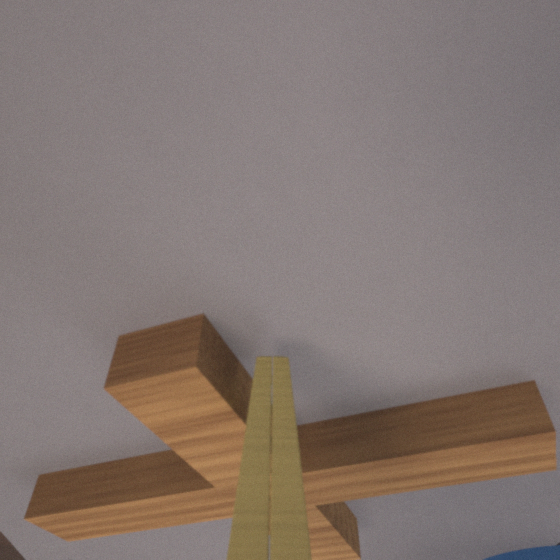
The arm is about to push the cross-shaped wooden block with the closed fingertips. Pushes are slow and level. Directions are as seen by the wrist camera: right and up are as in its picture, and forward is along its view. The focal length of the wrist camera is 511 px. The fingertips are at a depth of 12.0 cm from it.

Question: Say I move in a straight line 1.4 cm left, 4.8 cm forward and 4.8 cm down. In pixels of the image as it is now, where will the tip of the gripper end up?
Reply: [232, 492]

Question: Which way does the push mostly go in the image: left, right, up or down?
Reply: down

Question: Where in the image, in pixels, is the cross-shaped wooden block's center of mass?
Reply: [267, 472]

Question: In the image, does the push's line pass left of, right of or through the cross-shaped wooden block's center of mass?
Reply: Left of it

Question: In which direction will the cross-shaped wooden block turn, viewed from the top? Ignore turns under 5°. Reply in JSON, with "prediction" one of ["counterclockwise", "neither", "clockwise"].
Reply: {"prediction": "counterclockwise"}

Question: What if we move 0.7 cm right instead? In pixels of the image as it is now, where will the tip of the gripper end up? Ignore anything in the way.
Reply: [302, 372]
